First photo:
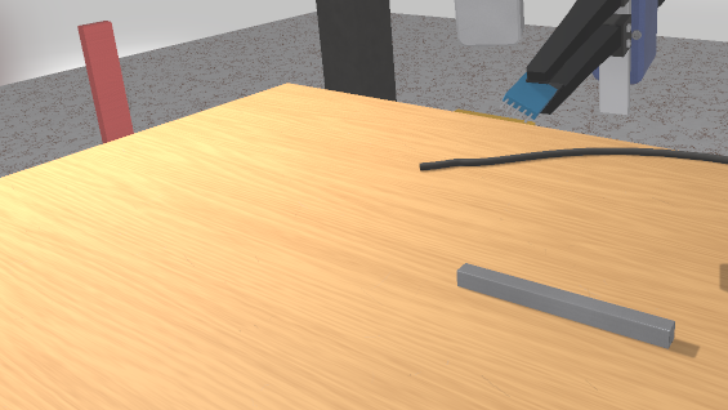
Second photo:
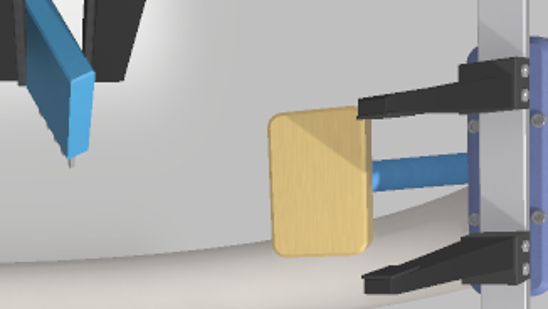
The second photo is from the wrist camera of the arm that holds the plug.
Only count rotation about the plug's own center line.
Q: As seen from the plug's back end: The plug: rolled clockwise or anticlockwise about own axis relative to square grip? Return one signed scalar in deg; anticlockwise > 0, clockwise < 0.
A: 27.8
